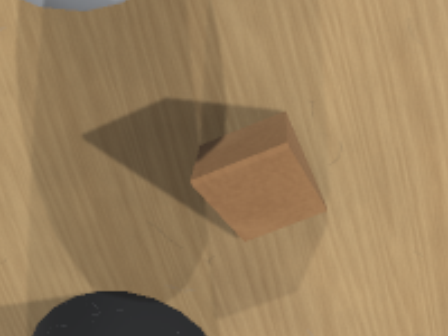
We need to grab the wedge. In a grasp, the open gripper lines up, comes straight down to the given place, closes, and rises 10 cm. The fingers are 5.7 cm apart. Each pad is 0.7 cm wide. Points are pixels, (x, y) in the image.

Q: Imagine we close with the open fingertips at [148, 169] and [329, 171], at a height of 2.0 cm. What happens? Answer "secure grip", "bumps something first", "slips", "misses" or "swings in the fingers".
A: secure grip
